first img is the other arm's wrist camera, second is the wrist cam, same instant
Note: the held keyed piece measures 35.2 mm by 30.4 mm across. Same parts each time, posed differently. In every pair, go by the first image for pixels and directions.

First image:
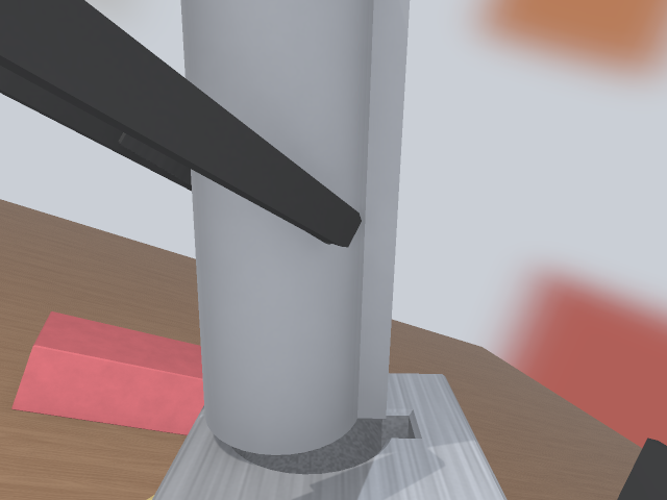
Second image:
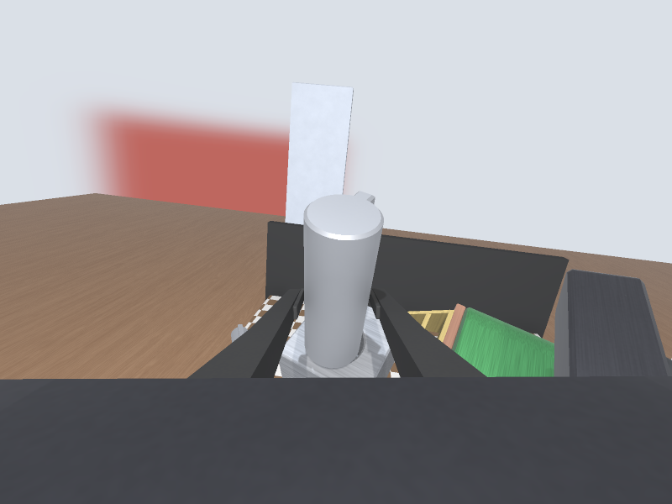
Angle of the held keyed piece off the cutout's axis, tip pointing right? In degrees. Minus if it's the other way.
0

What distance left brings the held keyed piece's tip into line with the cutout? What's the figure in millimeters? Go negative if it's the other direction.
-5.3

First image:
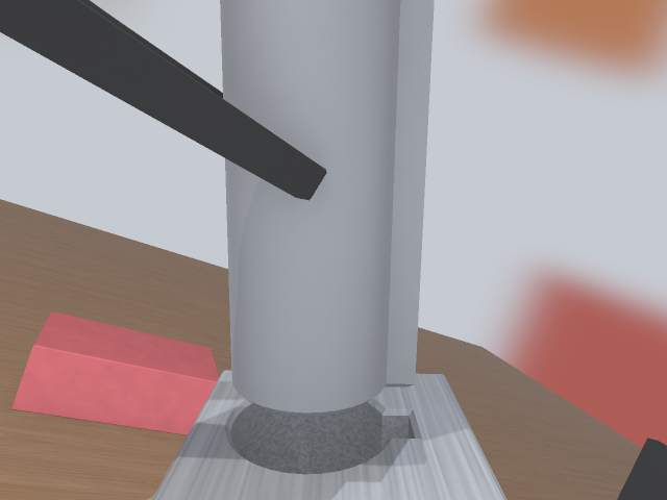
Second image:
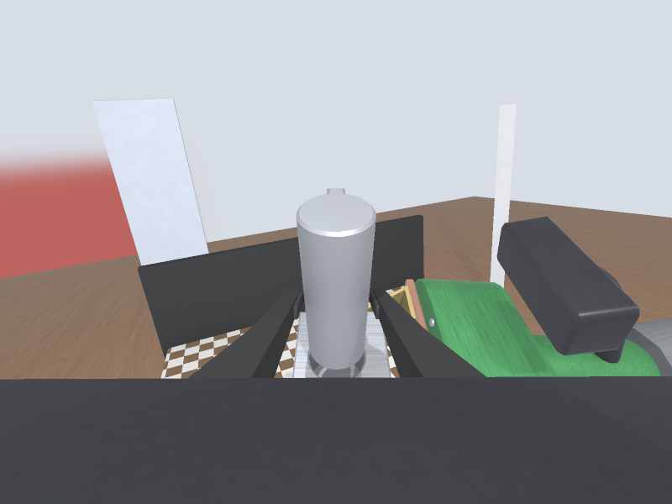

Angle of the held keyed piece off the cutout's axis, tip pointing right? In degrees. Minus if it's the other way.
0

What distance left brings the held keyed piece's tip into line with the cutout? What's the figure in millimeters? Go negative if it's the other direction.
0.0

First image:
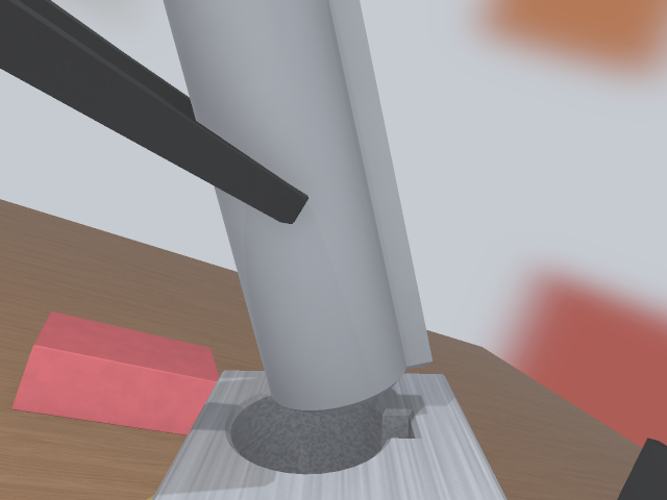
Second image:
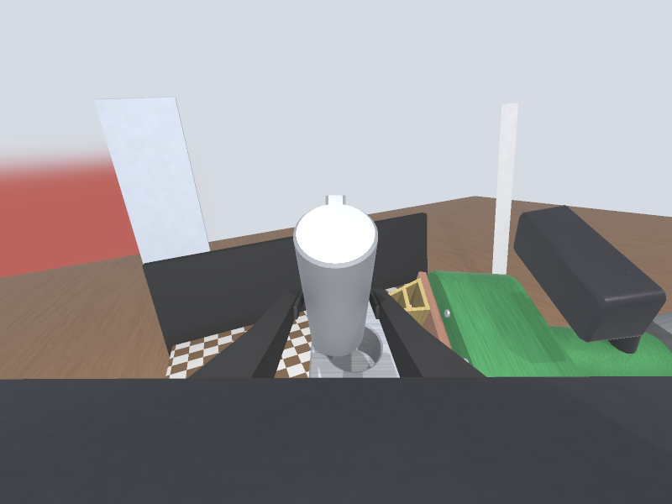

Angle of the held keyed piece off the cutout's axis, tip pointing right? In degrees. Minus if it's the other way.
14

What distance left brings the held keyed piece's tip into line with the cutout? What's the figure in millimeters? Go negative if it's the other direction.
6.1
